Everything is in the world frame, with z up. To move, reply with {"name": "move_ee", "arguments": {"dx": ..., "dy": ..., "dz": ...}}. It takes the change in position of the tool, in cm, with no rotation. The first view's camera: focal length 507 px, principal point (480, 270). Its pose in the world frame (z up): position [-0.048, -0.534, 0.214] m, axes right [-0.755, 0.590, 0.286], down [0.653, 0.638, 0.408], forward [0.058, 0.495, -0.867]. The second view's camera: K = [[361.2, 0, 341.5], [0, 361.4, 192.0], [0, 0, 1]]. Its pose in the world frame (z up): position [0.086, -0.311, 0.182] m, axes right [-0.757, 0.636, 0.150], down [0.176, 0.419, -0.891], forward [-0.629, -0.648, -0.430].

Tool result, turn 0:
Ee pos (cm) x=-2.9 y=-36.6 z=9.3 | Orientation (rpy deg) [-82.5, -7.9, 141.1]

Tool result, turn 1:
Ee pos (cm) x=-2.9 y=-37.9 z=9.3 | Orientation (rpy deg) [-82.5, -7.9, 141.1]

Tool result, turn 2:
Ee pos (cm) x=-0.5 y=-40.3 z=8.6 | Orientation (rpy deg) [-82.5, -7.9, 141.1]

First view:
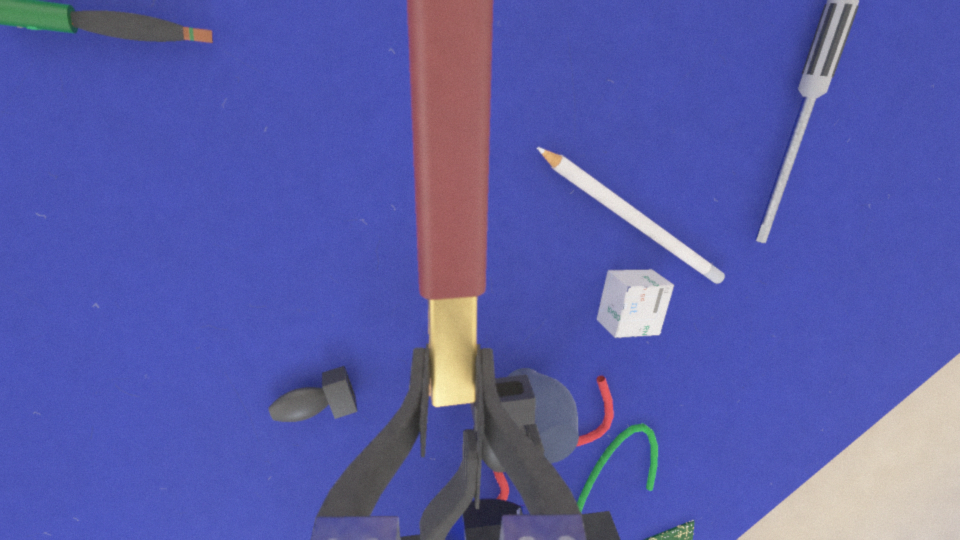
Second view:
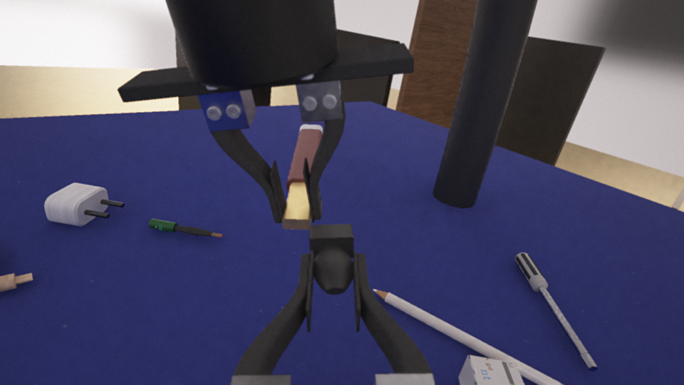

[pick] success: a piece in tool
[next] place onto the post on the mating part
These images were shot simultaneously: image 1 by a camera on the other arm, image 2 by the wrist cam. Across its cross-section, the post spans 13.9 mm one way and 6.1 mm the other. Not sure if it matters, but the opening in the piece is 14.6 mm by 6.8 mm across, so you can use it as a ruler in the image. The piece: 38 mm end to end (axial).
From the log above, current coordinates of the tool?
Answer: x=-0.5 y=-40.3 z=8.6
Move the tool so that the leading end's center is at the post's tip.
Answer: {"name": "move_ee", "arguments": {"dx": 1.2, "dy": -1.2, "dz": 0.2}}
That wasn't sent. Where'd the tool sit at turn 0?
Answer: x=-2.9 y=-36.6 z=9.3
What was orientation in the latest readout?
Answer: [-82.5, -7.9, 141.1]
